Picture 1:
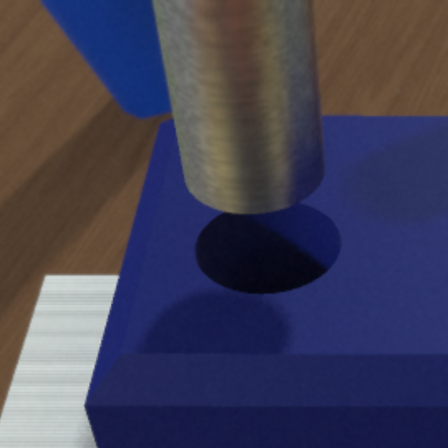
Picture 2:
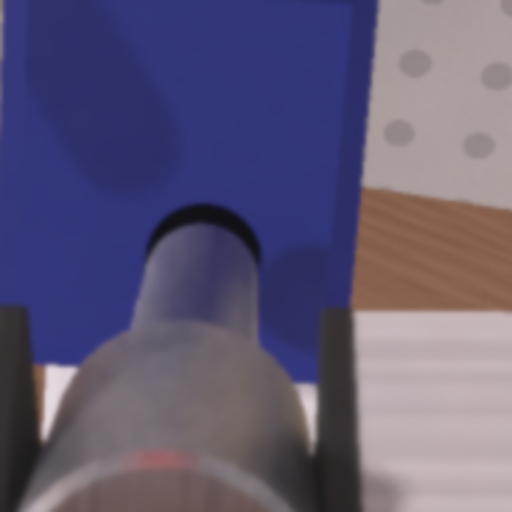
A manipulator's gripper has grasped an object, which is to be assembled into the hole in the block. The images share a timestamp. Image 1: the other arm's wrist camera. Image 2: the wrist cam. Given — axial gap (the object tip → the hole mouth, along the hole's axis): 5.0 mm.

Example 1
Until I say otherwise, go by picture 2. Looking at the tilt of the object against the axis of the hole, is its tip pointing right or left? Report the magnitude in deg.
0 degrees
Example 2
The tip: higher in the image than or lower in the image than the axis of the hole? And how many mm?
0.2 mm lower
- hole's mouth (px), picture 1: (268, 245)
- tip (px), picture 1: (255, 170)
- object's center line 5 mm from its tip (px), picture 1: (244, 85)
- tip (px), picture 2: (201, 279)
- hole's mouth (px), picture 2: (203, 262)
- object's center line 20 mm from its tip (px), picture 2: (192, 351)
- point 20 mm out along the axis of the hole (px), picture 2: (195, 327)
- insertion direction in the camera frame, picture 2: [0.02, -0.31, 0.95]
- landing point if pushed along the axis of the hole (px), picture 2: (203, 265)
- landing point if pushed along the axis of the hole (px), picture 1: (264, 244)
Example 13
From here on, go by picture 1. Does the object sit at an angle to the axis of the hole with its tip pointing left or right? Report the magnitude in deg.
0 degrees
